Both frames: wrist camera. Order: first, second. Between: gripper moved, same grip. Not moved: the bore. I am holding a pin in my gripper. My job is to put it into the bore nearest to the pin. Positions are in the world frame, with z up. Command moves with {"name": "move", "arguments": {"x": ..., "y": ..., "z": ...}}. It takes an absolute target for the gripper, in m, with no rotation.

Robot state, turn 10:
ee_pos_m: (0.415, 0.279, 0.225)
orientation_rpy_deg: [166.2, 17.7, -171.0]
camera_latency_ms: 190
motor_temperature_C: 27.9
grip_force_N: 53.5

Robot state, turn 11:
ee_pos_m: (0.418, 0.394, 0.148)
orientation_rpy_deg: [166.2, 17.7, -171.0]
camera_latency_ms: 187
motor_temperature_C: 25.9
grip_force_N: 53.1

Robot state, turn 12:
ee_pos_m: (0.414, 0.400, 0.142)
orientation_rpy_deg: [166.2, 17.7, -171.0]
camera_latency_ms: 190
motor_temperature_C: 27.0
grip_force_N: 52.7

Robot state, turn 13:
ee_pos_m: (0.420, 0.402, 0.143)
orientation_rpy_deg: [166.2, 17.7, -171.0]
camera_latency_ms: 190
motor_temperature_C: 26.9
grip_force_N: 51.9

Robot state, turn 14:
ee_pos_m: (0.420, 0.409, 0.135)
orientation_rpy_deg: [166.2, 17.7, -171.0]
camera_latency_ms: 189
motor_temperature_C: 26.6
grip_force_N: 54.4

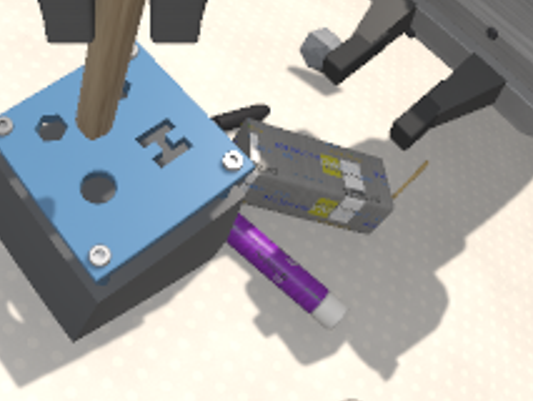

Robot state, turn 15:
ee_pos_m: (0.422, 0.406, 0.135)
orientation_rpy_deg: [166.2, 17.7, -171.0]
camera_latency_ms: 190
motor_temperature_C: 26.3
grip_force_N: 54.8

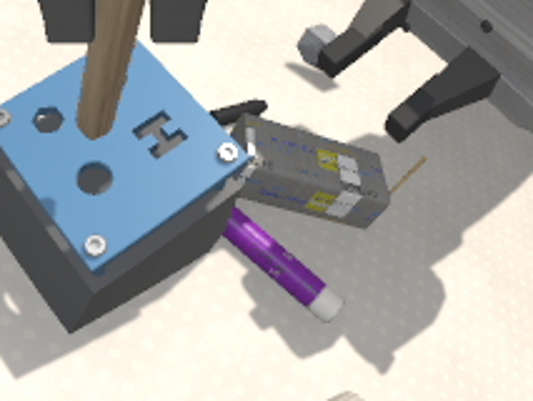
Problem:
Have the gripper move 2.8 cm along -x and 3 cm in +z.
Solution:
{"name": "move", "arguments": {"x": 0.394, "y": 0.406, "z": 0.165}}

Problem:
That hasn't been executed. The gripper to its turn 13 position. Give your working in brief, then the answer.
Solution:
Now at (0.422, 0.406, 0.135)
Move by (-0.002, -0.004, 0.008)
x: 0.422 - 0.002 = 0.420
y: 0.406 - 0.004 = 0.402
z: 0.135 + 0.008 = 0.143
Answer: {"name": "move", "arguments": {"x": 0.420, "y": 0.402, "z": 0.143}}
